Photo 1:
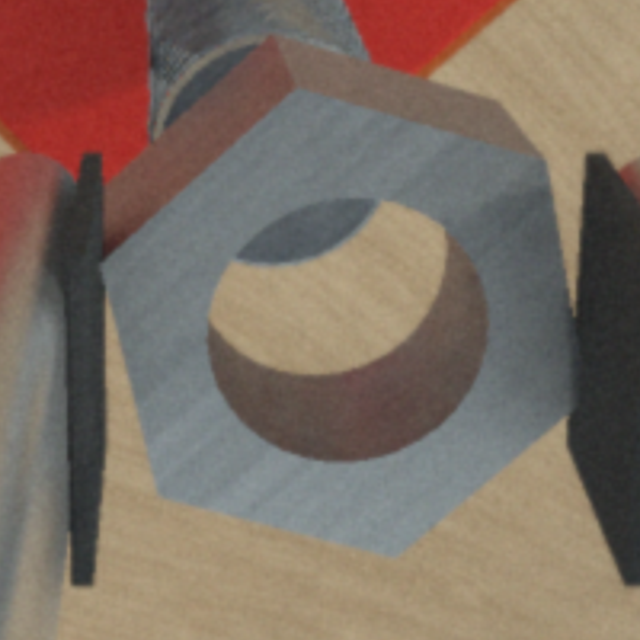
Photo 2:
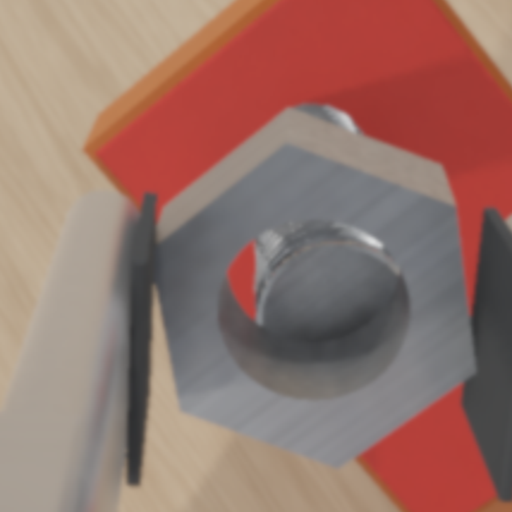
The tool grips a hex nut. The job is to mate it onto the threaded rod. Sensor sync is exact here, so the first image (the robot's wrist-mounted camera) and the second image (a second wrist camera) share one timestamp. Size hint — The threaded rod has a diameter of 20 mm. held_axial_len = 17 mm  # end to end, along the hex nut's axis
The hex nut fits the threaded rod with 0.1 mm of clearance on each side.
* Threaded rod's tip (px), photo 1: [274, 154]
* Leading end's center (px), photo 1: [319, 256]
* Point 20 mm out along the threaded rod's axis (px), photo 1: [292, 234]
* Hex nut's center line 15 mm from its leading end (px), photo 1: [344, 323]
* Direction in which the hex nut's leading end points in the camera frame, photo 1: [-0.06, -0.34, 0.94]
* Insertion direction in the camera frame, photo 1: [-0.02, -0.34, 0.94]
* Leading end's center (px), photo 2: [313, 261]
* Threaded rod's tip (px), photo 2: [337, 320]
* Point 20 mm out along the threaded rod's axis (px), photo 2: [348, 387]
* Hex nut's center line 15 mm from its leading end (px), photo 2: [313, 305]
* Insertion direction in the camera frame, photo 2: [0.02, -0.34, 0.94]
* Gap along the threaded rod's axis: 1.8 mm
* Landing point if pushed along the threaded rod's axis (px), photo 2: [312, 256]
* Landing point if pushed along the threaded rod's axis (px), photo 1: [317, 248]

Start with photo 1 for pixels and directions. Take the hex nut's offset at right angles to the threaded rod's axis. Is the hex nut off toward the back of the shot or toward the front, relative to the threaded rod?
Toward the back

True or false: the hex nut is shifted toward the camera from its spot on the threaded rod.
False

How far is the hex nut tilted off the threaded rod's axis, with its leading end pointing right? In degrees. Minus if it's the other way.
-2
